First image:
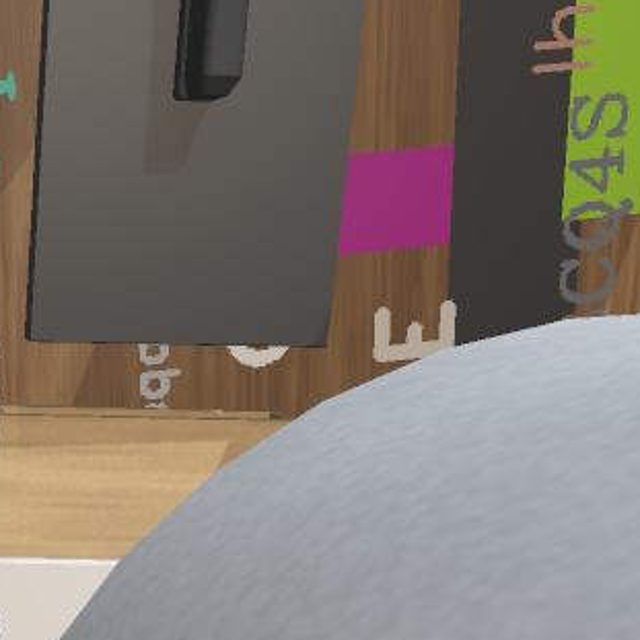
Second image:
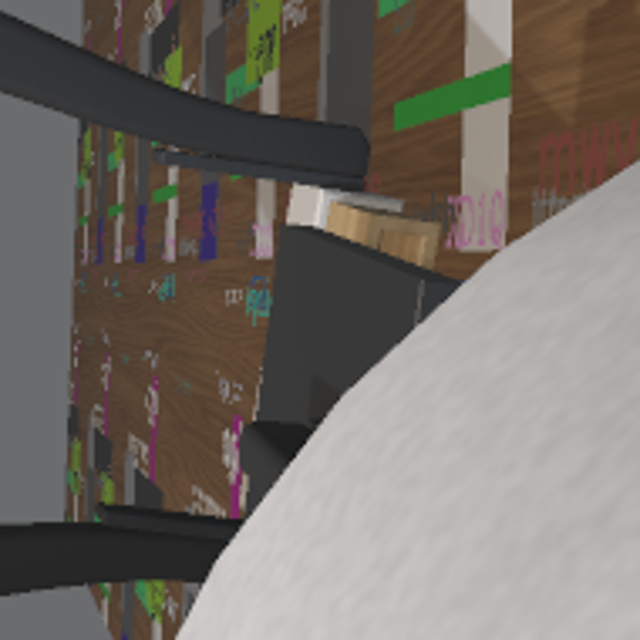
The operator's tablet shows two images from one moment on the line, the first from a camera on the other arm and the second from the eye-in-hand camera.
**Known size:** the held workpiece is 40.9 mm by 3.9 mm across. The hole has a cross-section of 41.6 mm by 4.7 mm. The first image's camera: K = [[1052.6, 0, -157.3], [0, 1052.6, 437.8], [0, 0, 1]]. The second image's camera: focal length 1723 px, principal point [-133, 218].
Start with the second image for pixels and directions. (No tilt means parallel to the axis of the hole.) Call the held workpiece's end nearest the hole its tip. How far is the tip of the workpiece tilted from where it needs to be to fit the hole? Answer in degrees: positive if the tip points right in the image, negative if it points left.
-2°
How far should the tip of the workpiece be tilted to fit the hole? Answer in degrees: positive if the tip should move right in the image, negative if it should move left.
+2°
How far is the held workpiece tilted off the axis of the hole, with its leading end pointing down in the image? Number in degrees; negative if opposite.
0
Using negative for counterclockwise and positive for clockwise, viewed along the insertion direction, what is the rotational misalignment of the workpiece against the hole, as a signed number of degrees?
-2°
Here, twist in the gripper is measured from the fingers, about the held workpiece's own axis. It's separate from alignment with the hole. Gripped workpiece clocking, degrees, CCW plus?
-5°
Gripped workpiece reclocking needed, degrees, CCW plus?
+5°
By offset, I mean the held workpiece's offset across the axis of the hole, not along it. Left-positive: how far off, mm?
15 mm
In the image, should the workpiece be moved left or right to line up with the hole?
Right
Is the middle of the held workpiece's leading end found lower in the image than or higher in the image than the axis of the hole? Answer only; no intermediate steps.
higher
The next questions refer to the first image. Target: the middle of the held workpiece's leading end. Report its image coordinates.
[174, 343]
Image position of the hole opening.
[140, 412]
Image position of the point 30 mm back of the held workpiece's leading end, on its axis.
[193, 116]
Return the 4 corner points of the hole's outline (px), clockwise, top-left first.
[2, 406], [269, 412], [282, 418], [7, 412]
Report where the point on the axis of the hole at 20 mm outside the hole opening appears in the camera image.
[151, 281]
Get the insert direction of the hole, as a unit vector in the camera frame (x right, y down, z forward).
[-0.02, 0.98, 0.22]
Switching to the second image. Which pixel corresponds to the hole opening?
[374, 400]
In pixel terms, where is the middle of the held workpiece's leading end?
[275, 398]
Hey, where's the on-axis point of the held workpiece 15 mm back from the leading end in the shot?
[306, 425]
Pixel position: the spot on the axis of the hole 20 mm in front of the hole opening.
[418, 434]
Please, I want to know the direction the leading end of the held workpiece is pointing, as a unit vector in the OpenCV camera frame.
[0.01, -0.09, 1.00]
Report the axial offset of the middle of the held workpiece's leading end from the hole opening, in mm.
13 mm
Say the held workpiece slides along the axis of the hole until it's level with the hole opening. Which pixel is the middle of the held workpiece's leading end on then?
[255, 379]
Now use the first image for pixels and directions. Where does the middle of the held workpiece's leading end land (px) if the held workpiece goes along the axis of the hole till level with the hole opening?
[166, 433]
